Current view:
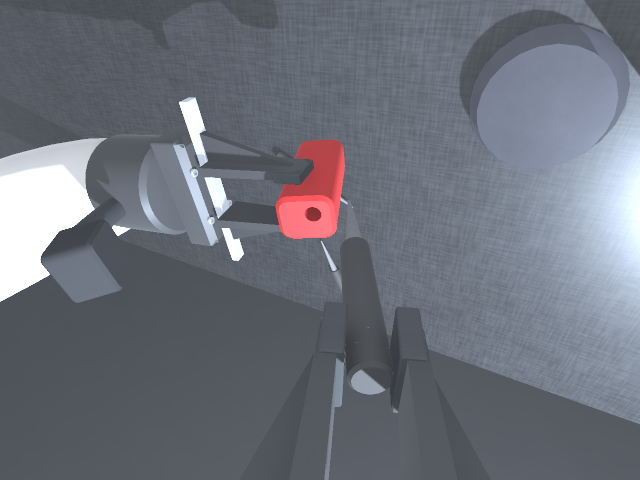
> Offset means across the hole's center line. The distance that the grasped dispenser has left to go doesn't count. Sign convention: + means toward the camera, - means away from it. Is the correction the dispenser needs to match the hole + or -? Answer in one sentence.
The correction is -.
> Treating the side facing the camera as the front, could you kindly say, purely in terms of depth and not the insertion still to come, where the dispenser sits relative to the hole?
In front of it
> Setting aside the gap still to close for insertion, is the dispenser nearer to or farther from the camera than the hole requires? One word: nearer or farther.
nearer
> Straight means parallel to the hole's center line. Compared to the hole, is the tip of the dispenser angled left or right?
Left.
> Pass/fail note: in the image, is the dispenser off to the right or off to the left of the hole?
Off to the right
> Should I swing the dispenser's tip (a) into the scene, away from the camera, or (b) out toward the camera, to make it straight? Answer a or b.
b
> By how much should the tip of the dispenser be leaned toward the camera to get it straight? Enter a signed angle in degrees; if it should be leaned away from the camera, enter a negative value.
8°
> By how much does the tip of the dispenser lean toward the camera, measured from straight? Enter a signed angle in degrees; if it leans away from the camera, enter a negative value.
-8°
